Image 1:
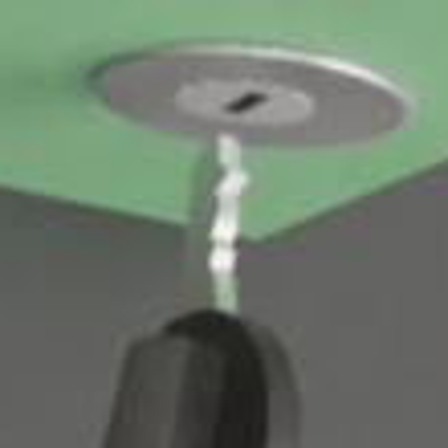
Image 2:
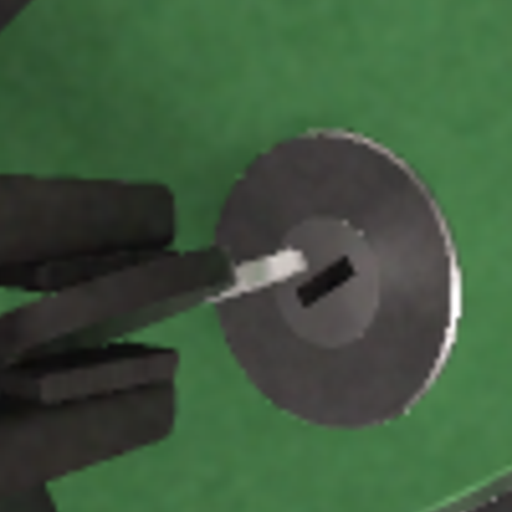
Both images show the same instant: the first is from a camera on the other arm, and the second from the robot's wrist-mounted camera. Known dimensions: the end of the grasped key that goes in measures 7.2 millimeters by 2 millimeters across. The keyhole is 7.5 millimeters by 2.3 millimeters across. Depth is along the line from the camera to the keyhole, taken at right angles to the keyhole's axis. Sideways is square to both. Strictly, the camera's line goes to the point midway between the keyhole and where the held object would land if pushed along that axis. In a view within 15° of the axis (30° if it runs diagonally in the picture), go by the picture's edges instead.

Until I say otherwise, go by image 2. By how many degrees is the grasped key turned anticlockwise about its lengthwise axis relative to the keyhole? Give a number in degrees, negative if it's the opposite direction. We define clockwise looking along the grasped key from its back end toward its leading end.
-9

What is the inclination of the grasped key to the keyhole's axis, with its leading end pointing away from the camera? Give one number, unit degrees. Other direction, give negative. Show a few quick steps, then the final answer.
Leading end at x=295, y=262
30 mm back along its center line: x=87, y=320
If it were straight, that would be at x=76, y=300
The difference has a component of 7.3 px nearer to the camera
At about 8.49 px/mm, that's 7.3 / 8.49 = 0.9 mm
Its back end leans asin(0.9 / 30) = 2° that way, so its leading end points further from the camera
Answer: +2

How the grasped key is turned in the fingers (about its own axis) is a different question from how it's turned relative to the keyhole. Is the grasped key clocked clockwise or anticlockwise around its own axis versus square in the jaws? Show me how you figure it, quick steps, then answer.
Across its leading end, its midline runs from x=291, y=253 to x=299, y=272
Square in the fingers, that would run from x=295, y=253 to x=295, y=272
So it's rolled about 24° anticlockwise
Answer: anticlockwise

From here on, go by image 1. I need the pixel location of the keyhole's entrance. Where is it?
x=244, y=103

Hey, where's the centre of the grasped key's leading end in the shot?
x=221, y=138

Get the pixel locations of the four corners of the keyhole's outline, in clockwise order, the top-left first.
x=217, y=110, x=250, y=91, x=272, y=95, x=239, y=114

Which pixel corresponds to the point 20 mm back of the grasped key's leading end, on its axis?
x=207, y=330

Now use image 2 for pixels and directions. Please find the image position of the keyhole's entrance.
x=325, y=282

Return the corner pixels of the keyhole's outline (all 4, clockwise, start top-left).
x=295, y=289, x=346, y=254, x=356, y=274, x=304, y=309

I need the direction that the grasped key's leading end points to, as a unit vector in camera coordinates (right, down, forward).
[0.56, -0.13, 0.82]

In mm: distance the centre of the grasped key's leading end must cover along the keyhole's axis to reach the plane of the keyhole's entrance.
4.6 mm

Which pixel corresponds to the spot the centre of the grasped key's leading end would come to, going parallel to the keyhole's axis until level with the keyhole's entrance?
x=323, y=258

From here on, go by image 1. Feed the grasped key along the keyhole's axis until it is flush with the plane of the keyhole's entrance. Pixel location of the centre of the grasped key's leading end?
x=228, y=96
